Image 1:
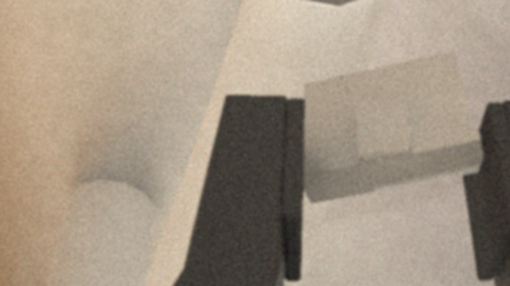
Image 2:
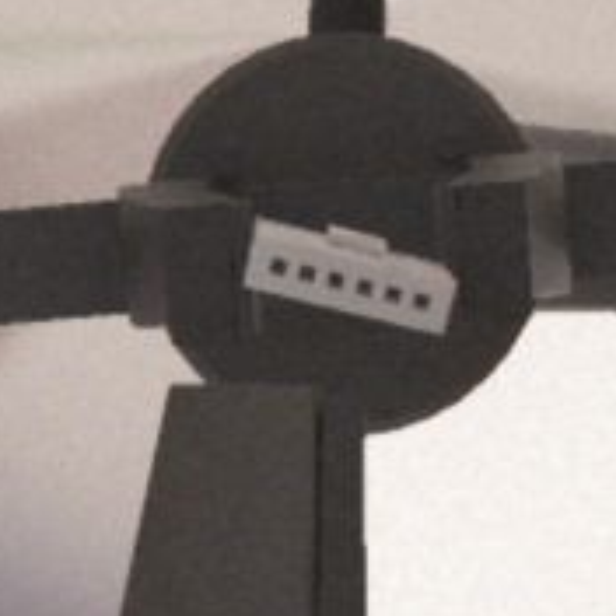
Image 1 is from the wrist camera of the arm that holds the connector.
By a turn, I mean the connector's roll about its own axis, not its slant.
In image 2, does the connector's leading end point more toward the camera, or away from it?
Toward

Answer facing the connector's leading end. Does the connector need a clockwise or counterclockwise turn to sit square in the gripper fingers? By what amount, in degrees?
Counterclockwise, 18.6 degrees

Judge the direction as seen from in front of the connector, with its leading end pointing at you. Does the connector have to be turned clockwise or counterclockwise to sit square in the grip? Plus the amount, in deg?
Counterclockwise, 18.6 degrees
